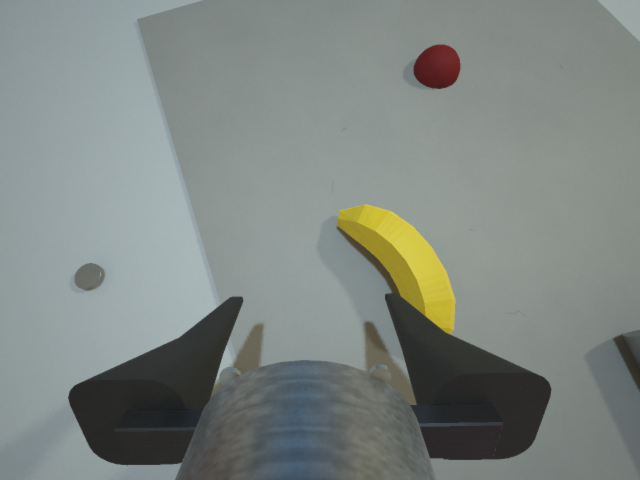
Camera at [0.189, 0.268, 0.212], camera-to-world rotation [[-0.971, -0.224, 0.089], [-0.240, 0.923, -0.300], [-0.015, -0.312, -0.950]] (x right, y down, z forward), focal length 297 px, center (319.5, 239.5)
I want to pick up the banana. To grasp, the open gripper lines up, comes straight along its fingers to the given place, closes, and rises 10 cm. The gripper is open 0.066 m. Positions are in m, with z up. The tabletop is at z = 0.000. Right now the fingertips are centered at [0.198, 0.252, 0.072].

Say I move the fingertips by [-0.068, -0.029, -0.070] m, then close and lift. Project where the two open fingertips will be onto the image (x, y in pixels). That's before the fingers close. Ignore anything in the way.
[375, 293] and [469, 291]

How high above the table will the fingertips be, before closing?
0.002 m

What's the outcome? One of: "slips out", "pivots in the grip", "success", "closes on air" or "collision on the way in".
success

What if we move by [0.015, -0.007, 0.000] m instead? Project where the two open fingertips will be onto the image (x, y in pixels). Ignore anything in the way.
[217, 277] and [355, 275]

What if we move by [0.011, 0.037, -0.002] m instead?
[194, 376] and [344, 373]
